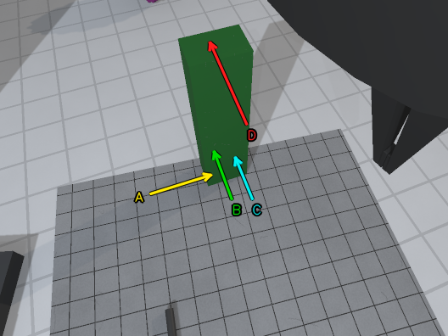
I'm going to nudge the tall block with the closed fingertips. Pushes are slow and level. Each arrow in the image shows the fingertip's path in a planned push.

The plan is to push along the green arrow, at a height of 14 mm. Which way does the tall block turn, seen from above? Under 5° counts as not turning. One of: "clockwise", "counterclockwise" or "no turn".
clockwise
